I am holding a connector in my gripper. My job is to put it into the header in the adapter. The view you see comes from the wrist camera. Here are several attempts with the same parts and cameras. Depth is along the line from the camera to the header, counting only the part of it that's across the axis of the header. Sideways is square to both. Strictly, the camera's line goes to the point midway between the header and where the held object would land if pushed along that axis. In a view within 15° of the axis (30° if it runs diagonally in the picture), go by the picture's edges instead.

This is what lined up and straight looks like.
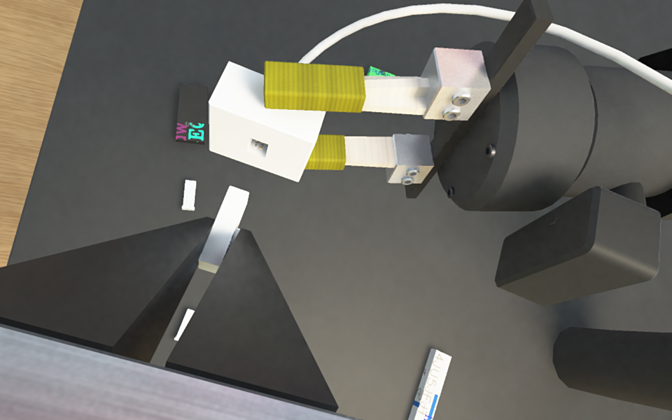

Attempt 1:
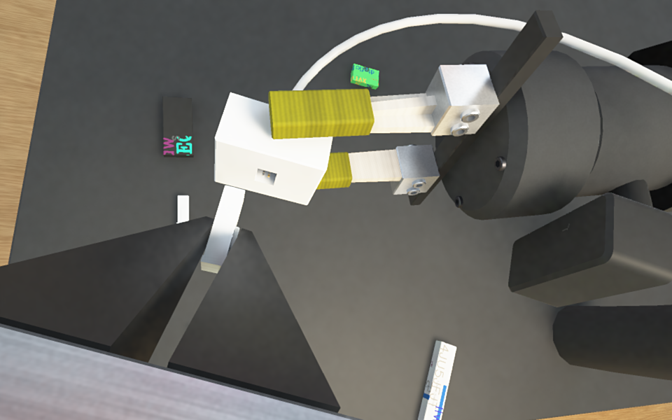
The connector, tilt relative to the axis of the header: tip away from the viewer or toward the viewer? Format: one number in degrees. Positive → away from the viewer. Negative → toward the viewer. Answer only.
0
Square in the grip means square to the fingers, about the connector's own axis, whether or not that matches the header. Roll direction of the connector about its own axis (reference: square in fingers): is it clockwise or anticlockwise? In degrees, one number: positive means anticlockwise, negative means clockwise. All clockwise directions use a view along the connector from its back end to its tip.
0
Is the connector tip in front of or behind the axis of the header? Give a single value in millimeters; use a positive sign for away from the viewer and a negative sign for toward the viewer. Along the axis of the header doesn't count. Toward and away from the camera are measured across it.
-0.3
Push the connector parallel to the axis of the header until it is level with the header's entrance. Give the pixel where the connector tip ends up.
[241, 169]
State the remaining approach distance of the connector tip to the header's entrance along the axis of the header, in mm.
9.1 mm

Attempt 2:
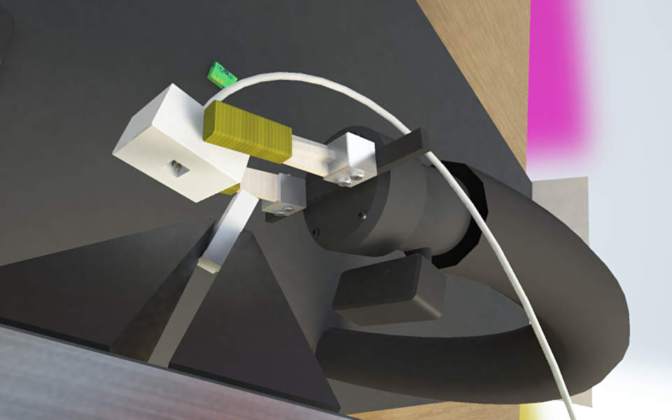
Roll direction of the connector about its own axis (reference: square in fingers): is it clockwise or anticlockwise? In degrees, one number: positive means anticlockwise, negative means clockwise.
-16
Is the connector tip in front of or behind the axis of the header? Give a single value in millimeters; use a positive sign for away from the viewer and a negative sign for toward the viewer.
-16.5
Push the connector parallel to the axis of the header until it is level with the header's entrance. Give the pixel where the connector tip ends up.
[254, 172]
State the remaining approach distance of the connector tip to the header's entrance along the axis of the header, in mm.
10.9 mm

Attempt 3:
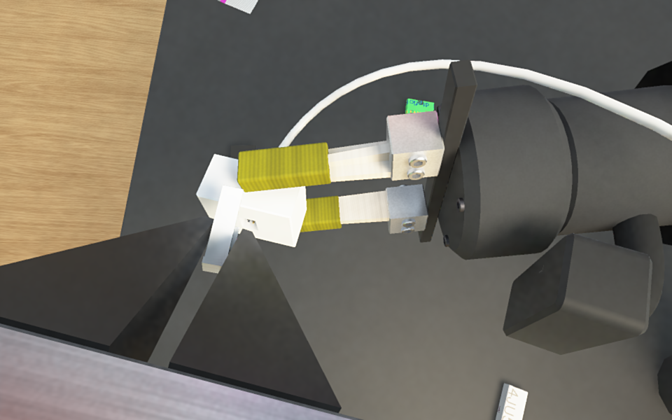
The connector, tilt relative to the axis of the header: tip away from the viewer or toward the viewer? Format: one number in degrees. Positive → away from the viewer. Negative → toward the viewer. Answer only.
0
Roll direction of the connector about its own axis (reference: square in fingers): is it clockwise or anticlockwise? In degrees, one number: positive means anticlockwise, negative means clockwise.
0
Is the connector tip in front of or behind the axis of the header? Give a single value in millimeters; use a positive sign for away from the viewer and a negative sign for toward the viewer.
-26.3
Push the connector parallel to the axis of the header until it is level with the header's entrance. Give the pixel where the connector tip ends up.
[234, 189]
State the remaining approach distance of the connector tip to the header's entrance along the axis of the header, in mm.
1.1 mm

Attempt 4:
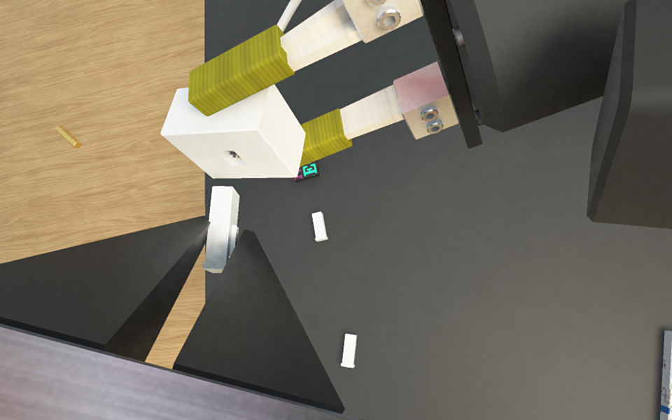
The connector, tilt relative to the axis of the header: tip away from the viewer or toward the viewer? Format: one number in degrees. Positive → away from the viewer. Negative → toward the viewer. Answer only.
-3
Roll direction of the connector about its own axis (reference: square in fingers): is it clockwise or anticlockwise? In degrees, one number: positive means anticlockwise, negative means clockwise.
+14
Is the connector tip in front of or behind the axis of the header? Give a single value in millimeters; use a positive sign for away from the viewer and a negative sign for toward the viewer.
-0.7
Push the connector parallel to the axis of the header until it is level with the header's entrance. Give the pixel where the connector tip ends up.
[235, 158]
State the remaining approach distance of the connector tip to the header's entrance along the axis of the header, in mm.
12.4 mm

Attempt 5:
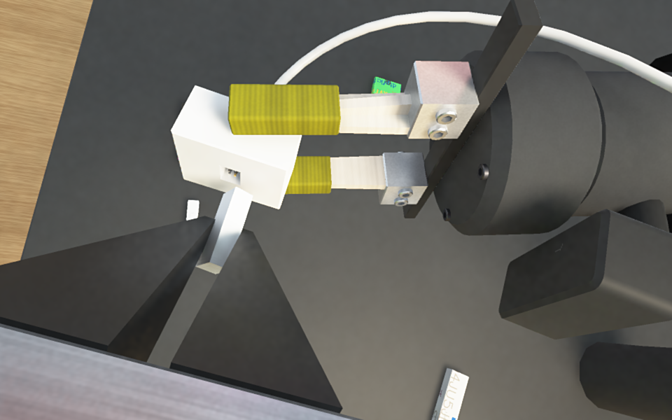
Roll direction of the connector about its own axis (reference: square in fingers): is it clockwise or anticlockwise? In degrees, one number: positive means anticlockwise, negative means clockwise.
-25
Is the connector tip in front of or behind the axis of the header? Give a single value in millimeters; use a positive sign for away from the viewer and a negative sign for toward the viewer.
+2.3
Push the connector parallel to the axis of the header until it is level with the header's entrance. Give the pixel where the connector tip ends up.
[242, 184]
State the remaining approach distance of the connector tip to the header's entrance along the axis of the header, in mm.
4.1 mm

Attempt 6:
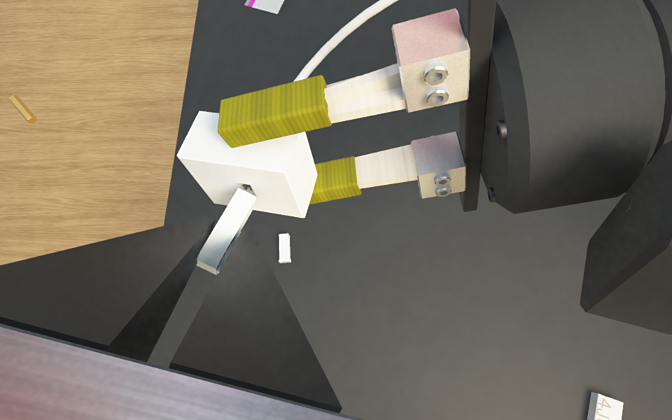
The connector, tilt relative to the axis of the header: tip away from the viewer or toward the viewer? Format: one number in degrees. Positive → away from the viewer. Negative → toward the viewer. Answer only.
-4
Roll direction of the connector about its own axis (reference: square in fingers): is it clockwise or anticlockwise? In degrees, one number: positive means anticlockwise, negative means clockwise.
0
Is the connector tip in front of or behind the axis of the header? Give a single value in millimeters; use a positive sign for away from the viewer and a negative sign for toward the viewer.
+0.3
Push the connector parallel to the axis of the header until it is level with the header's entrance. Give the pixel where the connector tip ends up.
[248, 192]
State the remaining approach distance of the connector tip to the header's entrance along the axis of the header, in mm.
1.7 mm

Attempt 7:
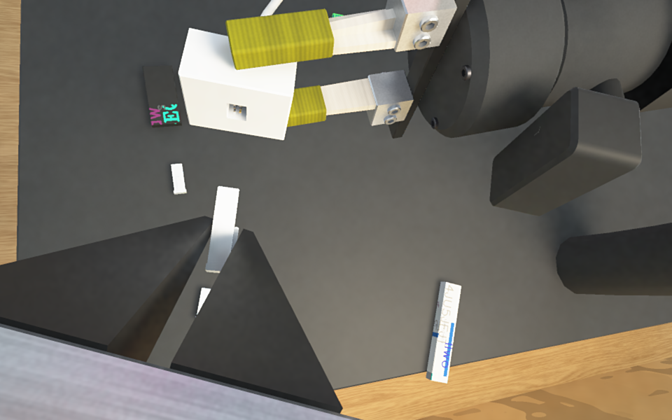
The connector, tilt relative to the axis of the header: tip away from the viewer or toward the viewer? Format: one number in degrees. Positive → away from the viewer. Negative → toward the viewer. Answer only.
-7
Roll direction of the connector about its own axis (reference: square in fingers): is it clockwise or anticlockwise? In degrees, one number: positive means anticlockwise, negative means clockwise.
-2
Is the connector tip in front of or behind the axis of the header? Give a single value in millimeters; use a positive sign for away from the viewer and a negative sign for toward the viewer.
-0.9
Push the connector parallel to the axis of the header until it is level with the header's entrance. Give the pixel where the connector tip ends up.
[241, 112]
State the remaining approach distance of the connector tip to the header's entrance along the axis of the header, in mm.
30.6 mm
